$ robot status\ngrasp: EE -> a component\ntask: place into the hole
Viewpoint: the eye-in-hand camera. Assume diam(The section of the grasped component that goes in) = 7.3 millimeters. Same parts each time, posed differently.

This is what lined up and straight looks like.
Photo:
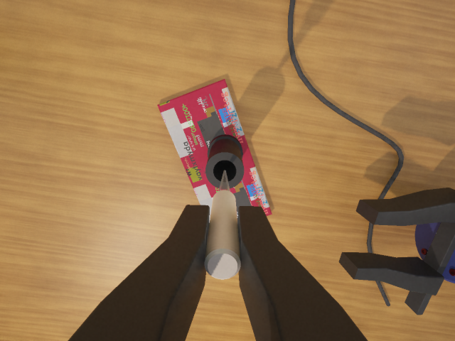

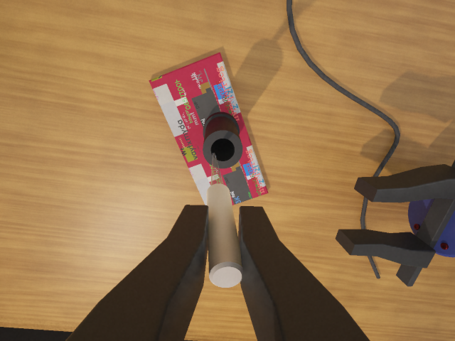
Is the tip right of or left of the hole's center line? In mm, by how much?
5.6 mm left
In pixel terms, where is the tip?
[213, 153]
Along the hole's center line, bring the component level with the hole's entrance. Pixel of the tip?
[213, 153]
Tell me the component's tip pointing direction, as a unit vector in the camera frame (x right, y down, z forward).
[-0.09, -0.45, 0.89]

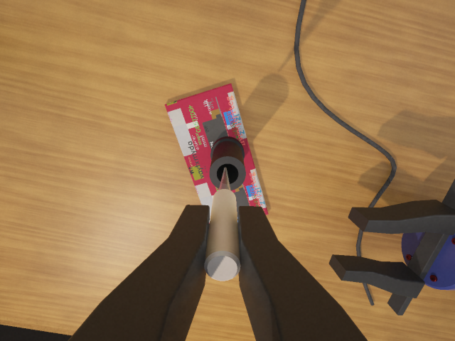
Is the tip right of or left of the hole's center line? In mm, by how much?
1.5 mm left
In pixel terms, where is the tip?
[225, 168]
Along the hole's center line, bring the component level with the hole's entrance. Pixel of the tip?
[225, 164]
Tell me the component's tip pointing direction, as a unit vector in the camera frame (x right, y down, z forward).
[0.00, -0.32, 0.95]

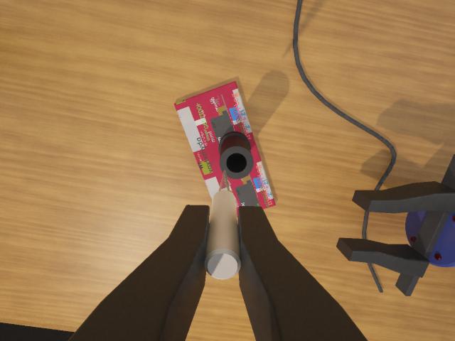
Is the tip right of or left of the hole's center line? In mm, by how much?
8.3 mm left
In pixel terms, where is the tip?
[224, 171]
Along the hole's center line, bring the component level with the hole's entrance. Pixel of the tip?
[225, 161]
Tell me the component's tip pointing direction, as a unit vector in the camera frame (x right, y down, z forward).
[0.00, -0.29, 0.96]

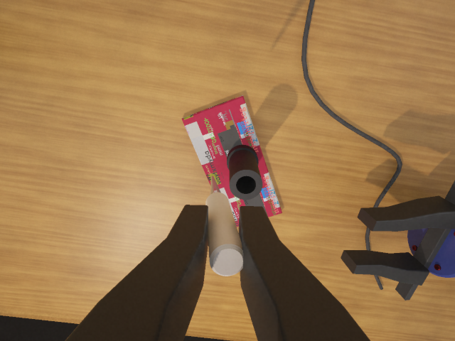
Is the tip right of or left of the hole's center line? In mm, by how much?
23.0 mm left
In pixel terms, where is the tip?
[212, 176]
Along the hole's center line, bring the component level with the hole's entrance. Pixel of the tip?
[214, 164]
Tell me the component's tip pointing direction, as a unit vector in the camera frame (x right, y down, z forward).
[-0.10, -0.24, 0.96]

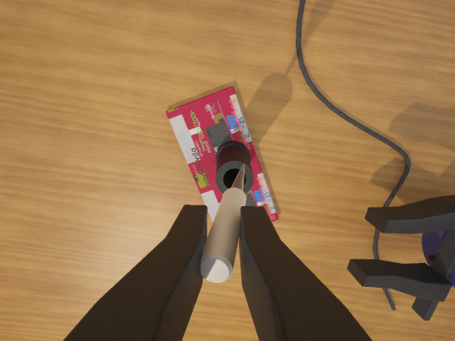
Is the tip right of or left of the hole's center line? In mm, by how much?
7.2 mm right
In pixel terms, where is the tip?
[243, 164]
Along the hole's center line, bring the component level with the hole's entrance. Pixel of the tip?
[243, 164]
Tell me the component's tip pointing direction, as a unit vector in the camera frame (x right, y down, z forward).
[0.15, -0.36, 0.92]

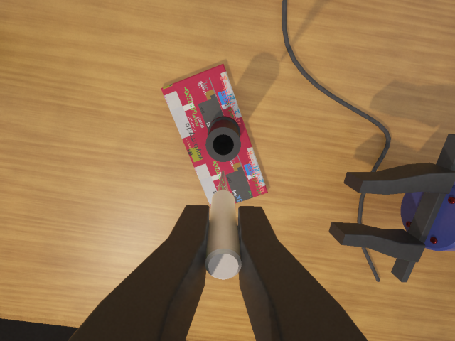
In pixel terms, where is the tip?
[222, 171]
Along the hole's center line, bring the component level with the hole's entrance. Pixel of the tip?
[223, 162]
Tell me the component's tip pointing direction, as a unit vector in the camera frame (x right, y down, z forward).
[-0.02, -0.29, 0.96]

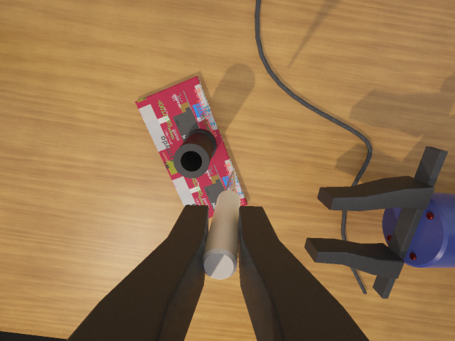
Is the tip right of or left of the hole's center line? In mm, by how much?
28.6 mm right
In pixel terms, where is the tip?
[233, 171]
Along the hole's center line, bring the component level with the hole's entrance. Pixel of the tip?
[233, 165]
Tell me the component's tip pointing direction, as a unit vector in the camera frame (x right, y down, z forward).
[0.07, -0.29, 0.95]
